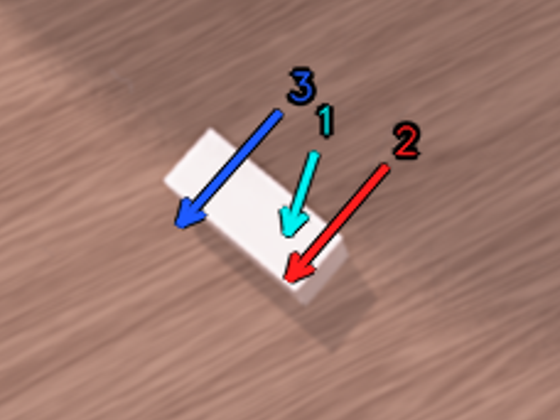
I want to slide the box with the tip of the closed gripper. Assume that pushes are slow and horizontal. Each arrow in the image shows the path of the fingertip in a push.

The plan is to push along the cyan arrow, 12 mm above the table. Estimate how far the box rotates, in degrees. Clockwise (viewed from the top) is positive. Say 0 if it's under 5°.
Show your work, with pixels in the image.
The push goes from (314, 154) to (288, 232).
In the image, it goes mostly down.
The center of mass is at (258, 219). Projected to the push's height, it's at (261, 223).
The push's line passes right of the center of mass.
Pushing down, right of the center of mass, turns it clockwise.
Answer: 32
